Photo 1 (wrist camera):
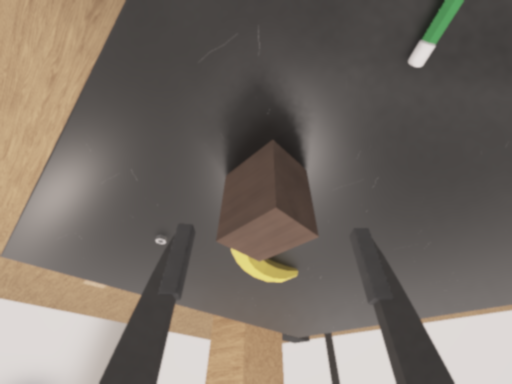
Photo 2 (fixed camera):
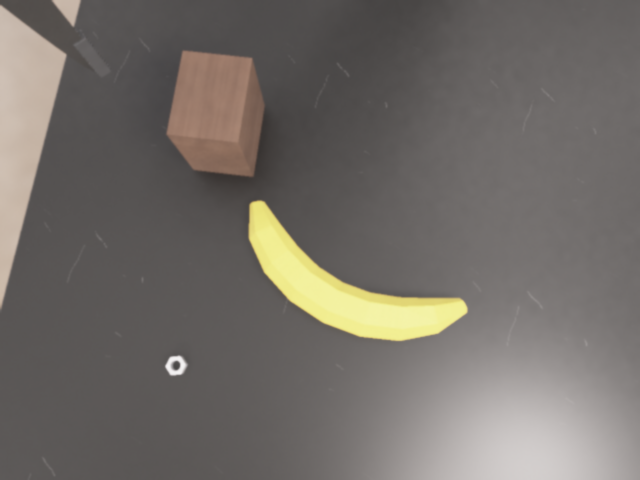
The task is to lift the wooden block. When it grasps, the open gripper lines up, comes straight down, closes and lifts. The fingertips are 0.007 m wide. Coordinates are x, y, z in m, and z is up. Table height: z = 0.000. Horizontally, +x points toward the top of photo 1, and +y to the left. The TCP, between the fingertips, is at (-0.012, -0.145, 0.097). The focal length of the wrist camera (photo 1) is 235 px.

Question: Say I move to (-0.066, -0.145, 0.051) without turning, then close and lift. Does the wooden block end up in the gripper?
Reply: Yes
